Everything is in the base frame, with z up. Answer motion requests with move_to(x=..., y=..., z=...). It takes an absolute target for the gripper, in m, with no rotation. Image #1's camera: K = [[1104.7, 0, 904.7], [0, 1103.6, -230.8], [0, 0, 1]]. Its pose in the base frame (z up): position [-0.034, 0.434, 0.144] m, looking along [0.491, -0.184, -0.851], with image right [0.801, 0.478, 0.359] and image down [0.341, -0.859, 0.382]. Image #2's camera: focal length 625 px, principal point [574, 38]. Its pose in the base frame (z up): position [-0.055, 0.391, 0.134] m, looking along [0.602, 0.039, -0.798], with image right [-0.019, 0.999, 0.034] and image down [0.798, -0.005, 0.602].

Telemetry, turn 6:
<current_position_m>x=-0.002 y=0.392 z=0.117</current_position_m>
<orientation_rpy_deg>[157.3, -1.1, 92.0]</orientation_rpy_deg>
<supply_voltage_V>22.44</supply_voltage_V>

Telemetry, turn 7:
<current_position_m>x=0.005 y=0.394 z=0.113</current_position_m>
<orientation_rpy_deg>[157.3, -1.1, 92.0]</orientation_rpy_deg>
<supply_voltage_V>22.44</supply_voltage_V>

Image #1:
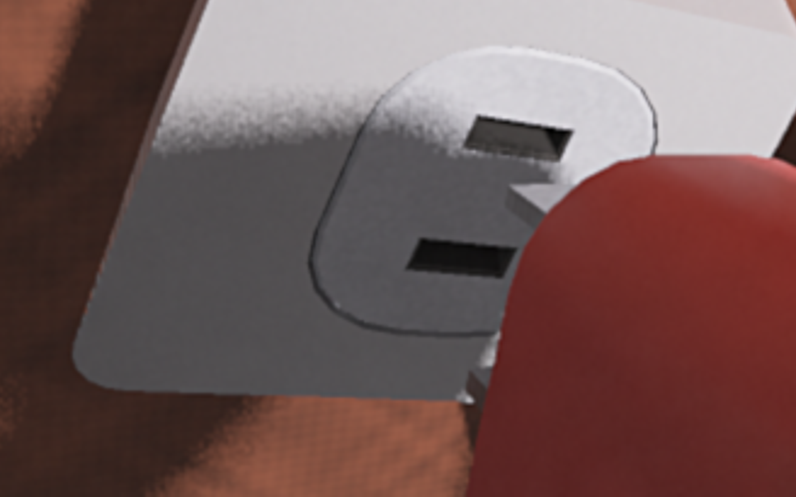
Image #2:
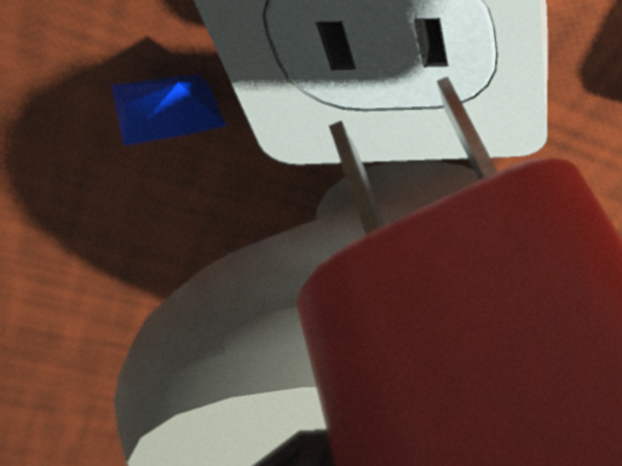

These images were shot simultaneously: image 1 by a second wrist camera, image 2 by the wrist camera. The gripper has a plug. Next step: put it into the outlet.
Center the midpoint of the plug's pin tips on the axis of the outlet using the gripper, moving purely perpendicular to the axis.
move_to(x=0.004, y=0.390, z=0.113)
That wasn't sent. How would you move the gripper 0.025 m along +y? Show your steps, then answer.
Now at x=0.005 y=0.394 z=0.113
Move by x=0.000 y=0.025 z=0.000
x: 0.005 + 0.000 = 0.005
y: 0.394 + 0.025 = 0.419
z: 0.113 + 0.000 = 0.113
Final answer: move_to(x=0.005, y=0.419, z=0.113)
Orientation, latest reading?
[157.3, -1.1, 92.0]
